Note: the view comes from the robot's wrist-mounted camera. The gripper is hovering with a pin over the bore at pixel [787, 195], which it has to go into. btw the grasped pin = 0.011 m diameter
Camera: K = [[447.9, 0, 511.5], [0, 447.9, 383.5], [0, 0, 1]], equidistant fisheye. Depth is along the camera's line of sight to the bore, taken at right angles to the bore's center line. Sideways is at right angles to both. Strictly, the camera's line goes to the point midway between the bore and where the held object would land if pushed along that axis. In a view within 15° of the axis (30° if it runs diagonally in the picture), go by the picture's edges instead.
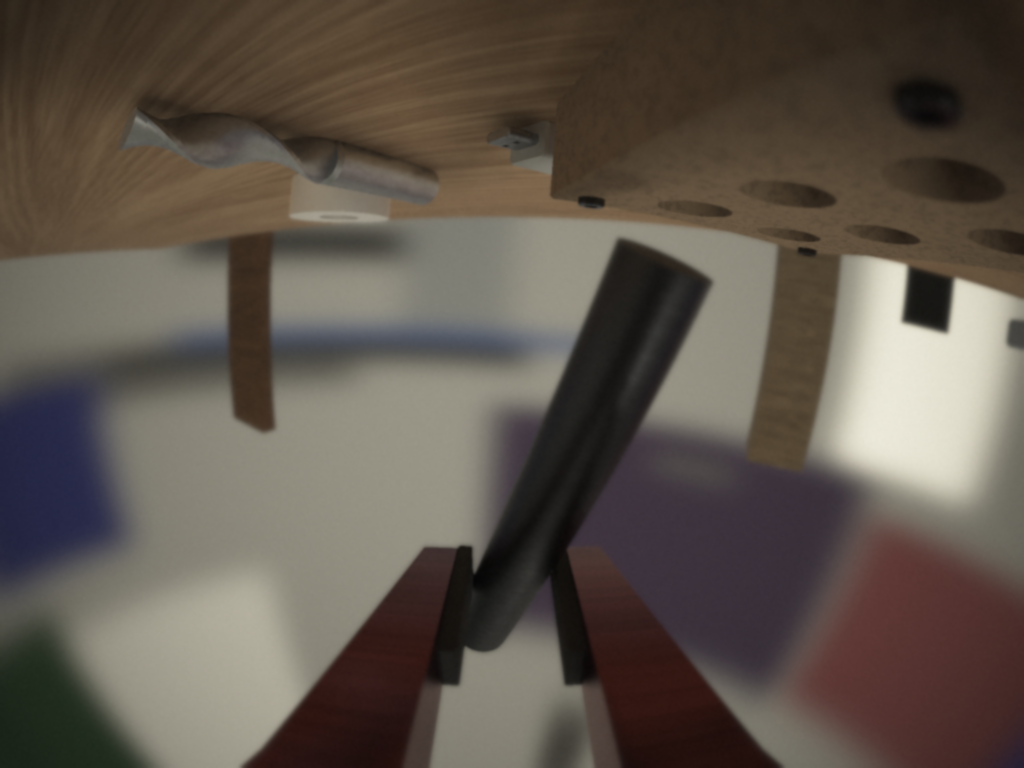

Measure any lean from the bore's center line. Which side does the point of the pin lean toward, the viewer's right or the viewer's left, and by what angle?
The viewer's right, 19°
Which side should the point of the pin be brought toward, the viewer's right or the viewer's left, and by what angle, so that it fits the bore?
The viewer's left, 19°
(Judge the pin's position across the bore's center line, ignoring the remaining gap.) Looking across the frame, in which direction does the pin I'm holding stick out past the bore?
To the left.
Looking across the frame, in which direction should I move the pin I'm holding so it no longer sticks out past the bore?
To the right.
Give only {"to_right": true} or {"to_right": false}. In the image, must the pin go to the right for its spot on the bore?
{"to_right": true}
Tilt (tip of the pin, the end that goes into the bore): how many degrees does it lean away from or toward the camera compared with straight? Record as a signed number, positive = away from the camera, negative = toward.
-8°
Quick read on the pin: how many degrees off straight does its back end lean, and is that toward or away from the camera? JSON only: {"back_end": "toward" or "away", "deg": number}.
{"back_end": "away", "deg": 8}
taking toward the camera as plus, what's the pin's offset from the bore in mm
+7.8 mm
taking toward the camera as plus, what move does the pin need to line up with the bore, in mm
-7.8 mm
